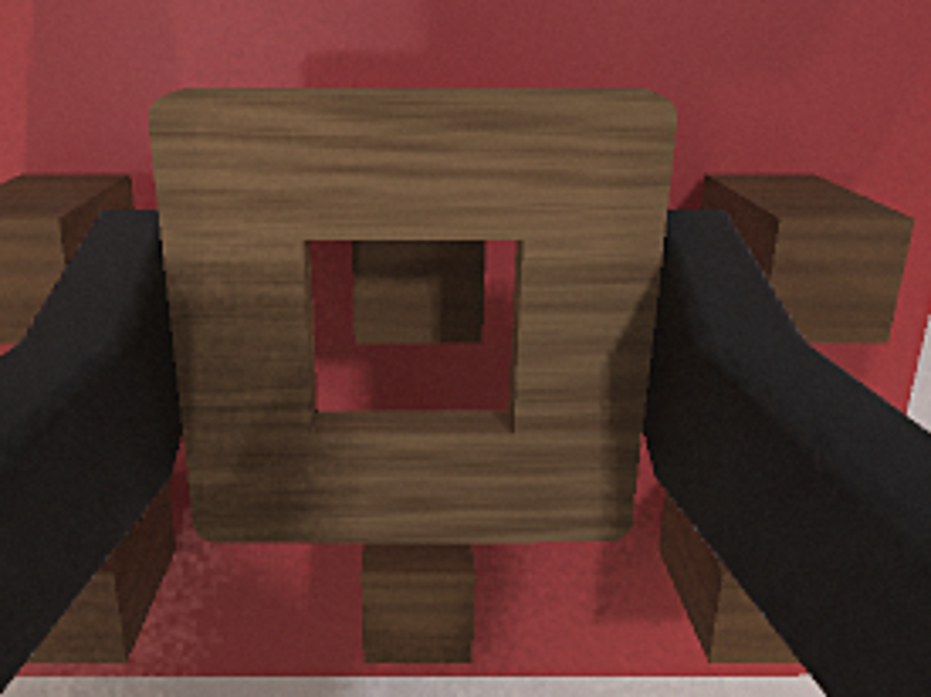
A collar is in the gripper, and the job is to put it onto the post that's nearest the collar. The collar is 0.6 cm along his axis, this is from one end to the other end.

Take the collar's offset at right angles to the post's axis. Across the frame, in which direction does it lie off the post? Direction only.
left
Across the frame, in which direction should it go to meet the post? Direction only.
right
